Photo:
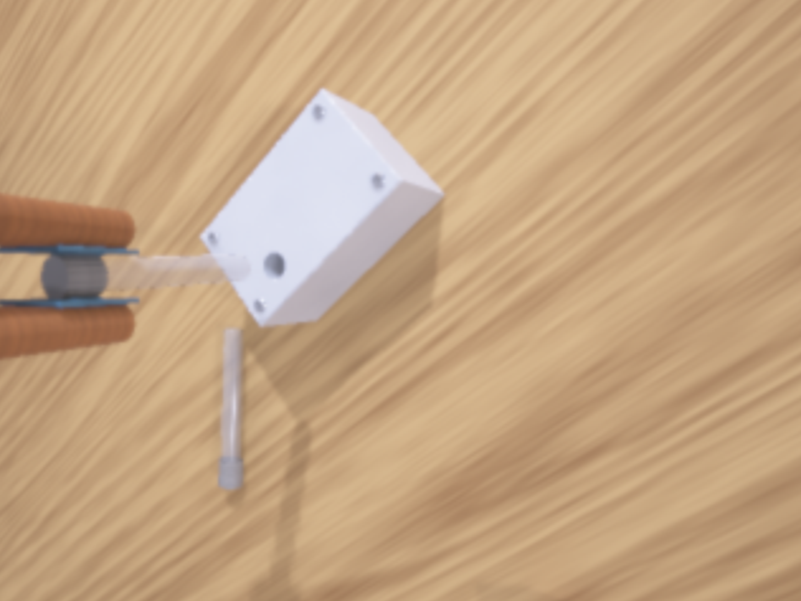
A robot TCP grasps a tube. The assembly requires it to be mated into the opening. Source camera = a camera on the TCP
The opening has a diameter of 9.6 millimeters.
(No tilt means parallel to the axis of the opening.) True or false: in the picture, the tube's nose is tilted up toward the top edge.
True
